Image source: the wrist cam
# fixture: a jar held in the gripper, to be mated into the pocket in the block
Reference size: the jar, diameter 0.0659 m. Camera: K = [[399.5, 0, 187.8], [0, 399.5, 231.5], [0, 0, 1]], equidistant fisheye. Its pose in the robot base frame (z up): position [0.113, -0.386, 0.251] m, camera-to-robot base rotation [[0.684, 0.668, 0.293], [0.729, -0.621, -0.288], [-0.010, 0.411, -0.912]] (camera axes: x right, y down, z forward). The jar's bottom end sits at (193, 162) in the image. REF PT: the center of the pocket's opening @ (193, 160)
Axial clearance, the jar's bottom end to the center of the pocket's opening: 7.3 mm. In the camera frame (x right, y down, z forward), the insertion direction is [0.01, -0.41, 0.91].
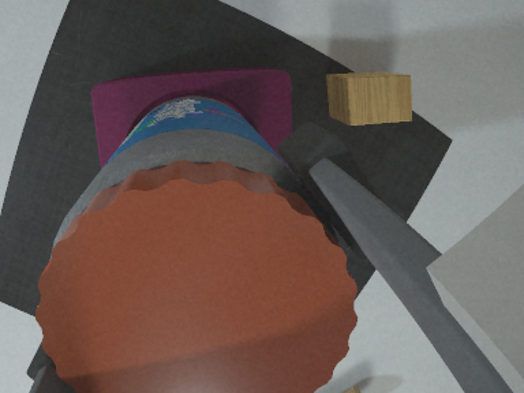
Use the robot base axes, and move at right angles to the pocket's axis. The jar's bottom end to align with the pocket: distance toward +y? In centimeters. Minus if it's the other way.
-0.03
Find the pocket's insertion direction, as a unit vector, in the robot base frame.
[0.00, 0.00, -1.00]
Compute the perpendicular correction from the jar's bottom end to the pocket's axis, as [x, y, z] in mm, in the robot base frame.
[0.5, -0.3, 0.0]
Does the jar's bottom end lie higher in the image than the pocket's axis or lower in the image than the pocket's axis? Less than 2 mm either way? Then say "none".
none
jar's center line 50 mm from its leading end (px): (194, 196)
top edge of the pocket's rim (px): (193, 93)
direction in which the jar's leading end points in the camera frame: [0.01, -0.41, 0.91]
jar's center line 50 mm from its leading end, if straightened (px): (193, 196)
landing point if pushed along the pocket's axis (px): (193, 159)
